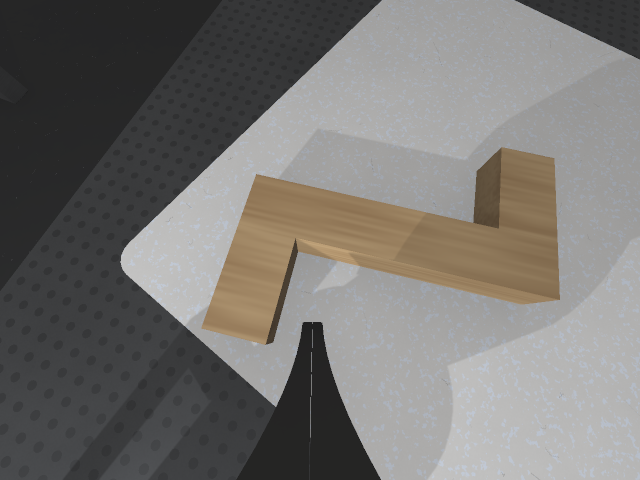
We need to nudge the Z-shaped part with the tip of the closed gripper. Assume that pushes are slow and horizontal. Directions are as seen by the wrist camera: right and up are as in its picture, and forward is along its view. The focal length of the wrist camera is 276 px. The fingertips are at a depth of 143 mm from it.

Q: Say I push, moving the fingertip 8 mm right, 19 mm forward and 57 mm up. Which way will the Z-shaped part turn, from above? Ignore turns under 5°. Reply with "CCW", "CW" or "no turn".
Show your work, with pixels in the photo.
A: The push goes from [312, 325] to [327, 218].
In the photo, it goes mostly up.
The center of mass is at [392, 240]. Projected to the push's height, it's at [388, 244].
The push's line passes left of the center of mass.
Pushing up, left of the center of mass, turns it clockwise.
Answer: CW
